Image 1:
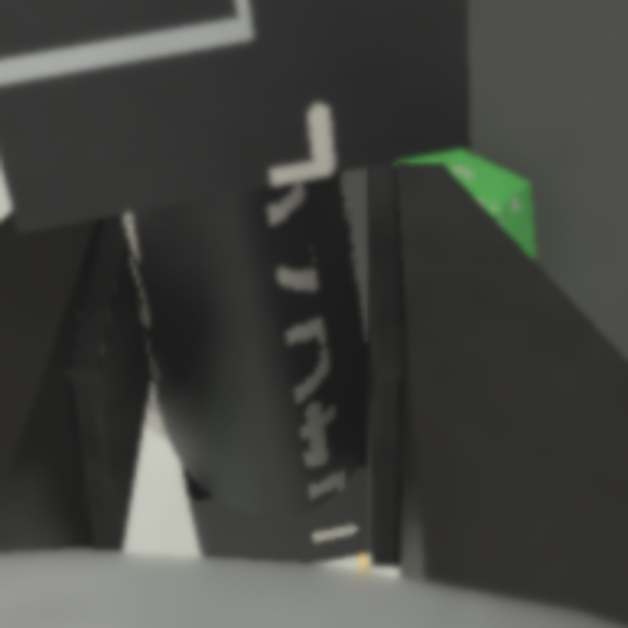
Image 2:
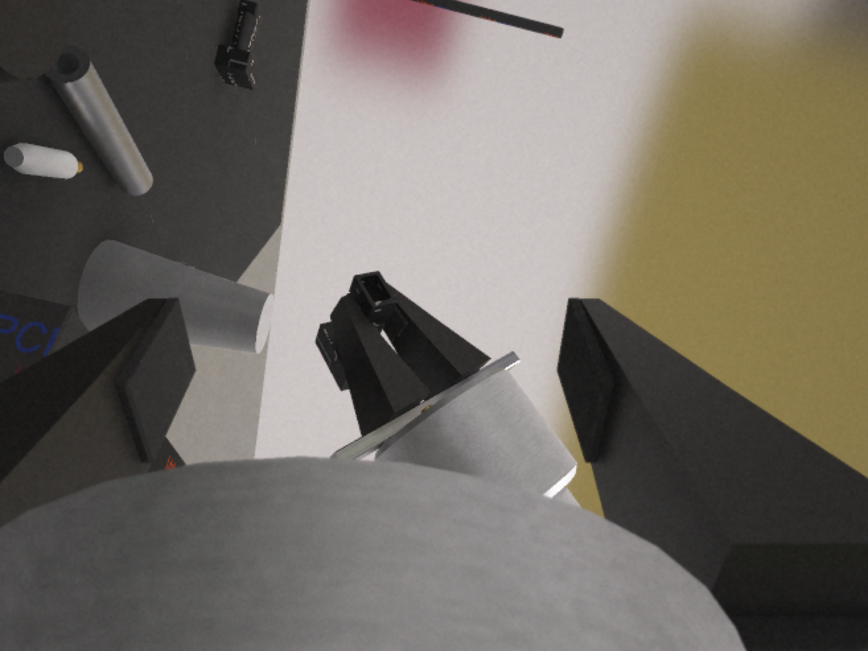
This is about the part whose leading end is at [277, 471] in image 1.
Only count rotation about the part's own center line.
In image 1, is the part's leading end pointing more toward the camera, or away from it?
away
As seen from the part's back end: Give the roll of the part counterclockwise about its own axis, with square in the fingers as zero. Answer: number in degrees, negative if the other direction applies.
12
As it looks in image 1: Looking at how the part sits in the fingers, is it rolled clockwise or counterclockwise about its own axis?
counterclockwise
